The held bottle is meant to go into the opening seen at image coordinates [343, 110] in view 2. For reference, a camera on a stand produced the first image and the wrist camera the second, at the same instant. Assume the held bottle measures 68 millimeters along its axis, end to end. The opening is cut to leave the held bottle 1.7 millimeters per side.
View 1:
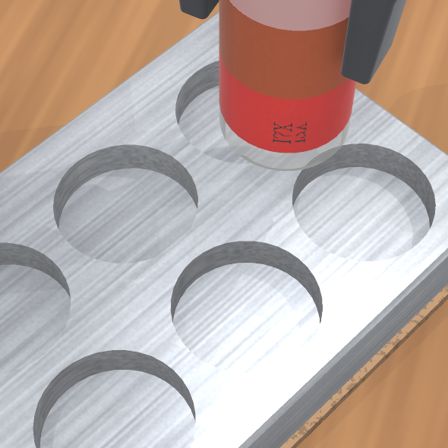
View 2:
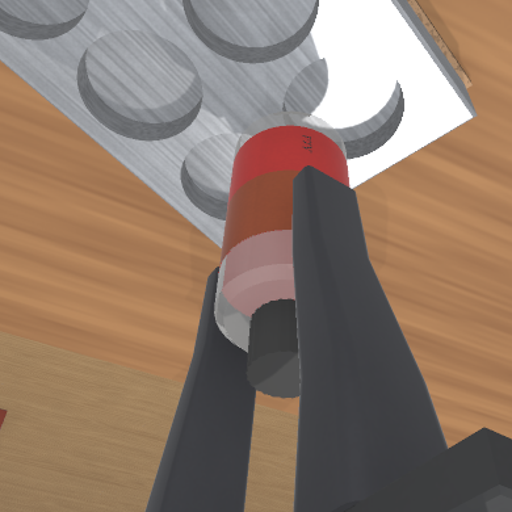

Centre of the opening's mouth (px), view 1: (243, 108)
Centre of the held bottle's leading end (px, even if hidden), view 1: (284, 124)
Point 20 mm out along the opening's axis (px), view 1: (244, 49)
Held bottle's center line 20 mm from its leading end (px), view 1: (288, 62)
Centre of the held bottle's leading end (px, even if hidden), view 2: (290, 154)
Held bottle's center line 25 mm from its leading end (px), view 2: (289, 218)
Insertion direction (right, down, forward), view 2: [0.01, -0.65, 0.76]
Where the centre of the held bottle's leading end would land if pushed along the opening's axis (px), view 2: (290, 132)
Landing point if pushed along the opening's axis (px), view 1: (282, 152)

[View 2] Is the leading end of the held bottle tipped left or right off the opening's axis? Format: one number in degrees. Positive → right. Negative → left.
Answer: 0

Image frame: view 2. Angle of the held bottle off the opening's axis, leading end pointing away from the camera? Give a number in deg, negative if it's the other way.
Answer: -1

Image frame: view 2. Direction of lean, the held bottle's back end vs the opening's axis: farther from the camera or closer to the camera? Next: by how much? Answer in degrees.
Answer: 1° farther

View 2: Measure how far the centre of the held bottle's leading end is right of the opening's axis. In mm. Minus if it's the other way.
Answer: -14

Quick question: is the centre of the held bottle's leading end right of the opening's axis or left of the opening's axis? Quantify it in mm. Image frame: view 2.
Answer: 14 mm left

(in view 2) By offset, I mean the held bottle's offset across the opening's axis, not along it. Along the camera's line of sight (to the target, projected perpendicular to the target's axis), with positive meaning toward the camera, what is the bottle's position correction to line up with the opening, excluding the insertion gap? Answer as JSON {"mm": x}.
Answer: {"mm": 6}

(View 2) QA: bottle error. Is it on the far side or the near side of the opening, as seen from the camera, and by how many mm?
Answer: Far side, 6 mm
